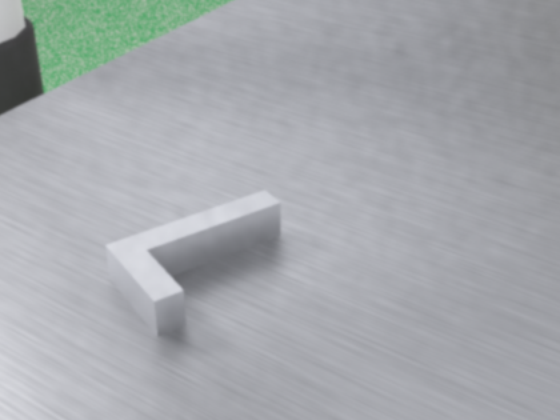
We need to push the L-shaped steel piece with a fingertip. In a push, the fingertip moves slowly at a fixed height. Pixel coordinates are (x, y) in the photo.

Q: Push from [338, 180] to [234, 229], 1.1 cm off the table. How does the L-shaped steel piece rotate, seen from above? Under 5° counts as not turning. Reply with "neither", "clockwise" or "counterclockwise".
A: neither
